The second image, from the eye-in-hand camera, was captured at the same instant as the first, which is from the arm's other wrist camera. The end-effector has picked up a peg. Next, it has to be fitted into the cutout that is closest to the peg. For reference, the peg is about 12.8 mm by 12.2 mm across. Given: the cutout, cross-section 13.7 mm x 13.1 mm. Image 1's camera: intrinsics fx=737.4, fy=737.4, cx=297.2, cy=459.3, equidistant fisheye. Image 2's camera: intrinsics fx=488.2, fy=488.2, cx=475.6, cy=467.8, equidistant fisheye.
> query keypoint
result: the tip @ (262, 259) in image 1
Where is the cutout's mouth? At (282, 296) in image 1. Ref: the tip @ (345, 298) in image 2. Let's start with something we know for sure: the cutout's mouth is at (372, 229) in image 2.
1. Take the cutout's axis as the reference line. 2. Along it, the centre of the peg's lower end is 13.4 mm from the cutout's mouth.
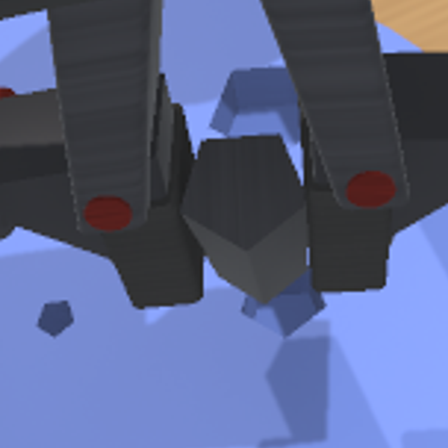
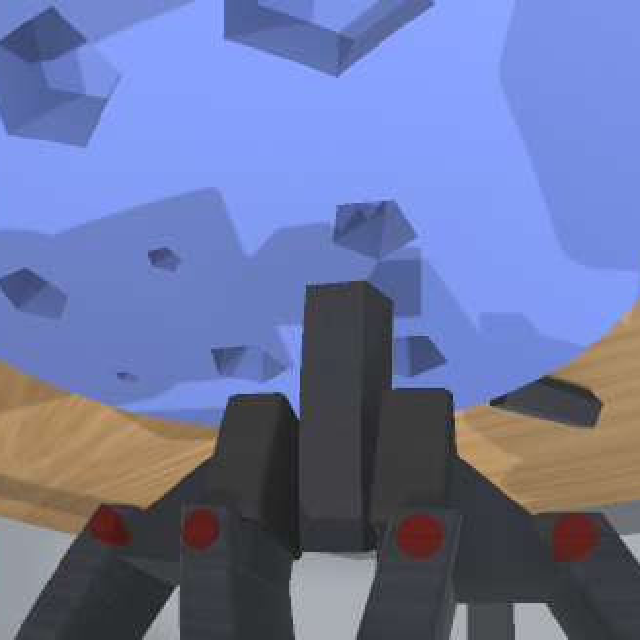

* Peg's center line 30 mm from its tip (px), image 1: (246, 197)
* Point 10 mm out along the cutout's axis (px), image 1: (279, 269)
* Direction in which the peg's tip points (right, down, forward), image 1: [0.01, -0.06, 1.00]
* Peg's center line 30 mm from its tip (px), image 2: (342, 518)
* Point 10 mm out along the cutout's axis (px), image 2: (364, 278)
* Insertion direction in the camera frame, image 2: [-0.01, -0.95, 0.30]
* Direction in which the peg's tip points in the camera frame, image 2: [-0.02, -1.00, 0.05]
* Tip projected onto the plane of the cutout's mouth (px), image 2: (357, 230)
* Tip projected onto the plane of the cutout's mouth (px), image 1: (268, 297)
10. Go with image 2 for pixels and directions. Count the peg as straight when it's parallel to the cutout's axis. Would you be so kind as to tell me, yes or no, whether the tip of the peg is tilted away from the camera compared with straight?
No
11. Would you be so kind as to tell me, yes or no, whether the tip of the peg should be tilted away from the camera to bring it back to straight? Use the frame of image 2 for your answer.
Yes
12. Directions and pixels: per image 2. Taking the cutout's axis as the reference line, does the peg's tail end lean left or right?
Right
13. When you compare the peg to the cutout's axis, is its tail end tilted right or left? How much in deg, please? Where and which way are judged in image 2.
Right, 5°
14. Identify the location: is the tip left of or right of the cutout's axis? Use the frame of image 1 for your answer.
Left
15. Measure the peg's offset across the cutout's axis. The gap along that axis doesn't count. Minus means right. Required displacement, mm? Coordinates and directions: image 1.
-2.2 mm
